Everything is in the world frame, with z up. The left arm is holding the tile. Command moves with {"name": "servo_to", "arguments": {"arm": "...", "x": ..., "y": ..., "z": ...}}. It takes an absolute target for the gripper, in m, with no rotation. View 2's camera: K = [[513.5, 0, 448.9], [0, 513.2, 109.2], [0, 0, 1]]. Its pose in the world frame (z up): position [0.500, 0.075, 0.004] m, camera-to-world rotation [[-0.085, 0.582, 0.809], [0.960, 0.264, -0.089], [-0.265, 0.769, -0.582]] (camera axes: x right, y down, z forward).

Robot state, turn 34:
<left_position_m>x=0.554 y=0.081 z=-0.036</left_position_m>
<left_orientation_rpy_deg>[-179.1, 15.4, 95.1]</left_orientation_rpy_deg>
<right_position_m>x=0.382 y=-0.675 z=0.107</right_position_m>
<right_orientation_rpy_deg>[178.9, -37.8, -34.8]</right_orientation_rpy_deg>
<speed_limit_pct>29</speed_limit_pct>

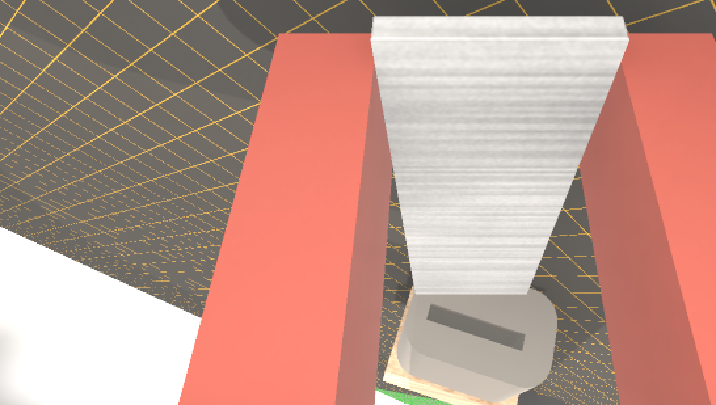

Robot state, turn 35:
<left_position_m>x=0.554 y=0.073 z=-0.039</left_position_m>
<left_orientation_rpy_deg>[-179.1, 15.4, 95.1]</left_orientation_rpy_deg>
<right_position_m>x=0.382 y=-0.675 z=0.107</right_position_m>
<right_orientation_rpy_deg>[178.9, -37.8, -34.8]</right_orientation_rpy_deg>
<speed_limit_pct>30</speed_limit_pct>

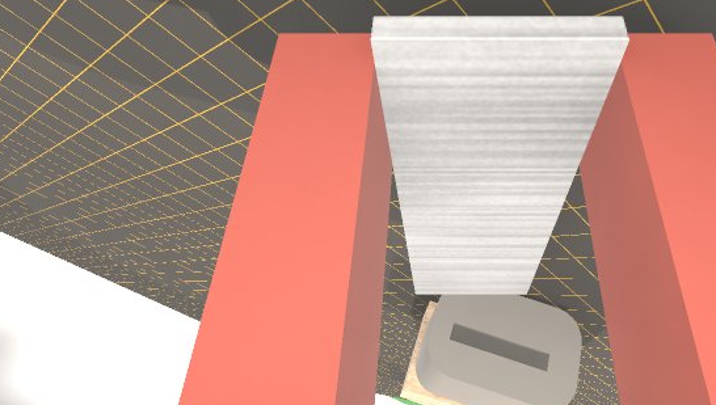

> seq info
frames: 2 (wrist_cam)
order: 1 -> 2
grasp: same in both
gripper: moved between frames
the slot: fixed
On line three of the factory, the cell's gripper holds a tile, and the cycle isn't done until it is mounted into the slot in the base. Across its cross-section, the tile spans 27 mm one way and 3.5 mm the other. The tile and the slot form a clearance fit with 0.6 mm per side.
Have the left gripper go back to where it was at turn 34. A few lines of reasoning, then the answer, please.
Now at x=0.554 y=0.073 z=-0.039
Move by x=0.000 y=0.008 z=0.003
x: 0.554 + 0.000 = 0.554
y: 0.073 + 0.008 = 0.081
z: -0.039 + 0.003 = -0.036
Final answer: {"name": "servo_to", "arguments": {"arm": "left", "x": 0.554, "y": 0.081, "z": -0.036}}
